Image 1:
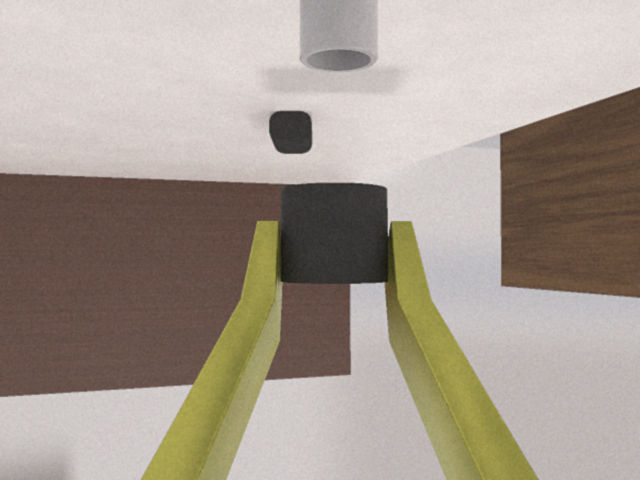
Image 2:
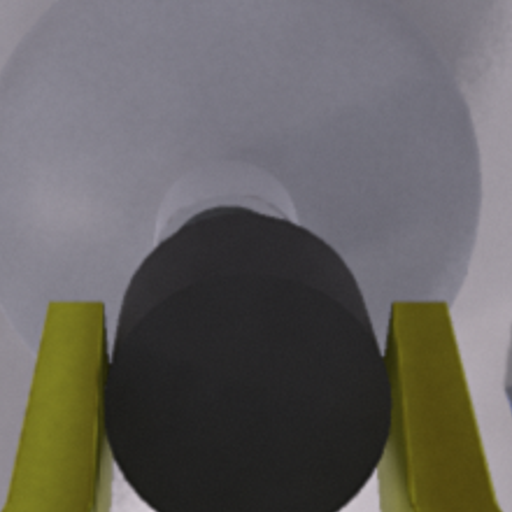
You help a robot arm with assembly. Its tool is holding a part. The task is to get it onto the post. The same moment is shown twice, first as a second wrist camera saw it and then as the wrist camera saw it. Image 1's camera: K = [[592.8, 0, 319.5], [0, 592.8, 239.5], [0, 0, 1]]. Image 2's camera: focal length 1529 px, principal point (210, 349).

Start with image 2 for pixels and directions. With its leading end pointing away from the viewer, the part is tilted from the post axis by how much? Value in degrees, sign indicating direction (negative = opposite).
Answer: 0
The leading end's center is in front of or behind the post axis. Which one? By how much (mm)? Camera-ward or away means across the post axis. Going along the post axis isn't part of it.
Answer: in front, 1 mm
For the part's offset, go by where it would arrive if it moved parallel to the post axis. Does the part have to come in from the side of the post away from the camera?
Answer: No
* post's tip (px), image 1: (338, 60)
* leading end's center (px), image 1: (334, 188)
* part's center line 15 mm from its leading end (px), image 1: (334, 258)
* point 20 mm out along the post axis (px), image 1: (338, 154)
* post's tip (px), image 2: (228, 267)
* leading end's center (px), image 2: (242, 333)
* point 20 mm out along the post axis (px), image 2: (231, 324)
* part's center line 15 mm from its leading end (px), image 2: (246, 391)
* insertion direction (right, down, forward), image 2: [0.00, -0.32, 0.95]
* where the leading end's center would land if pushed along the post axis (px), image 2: (237, 255)
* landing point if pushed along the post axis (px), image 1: (334, 62)
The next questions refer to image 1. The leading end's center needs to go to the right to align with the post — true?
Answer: yes
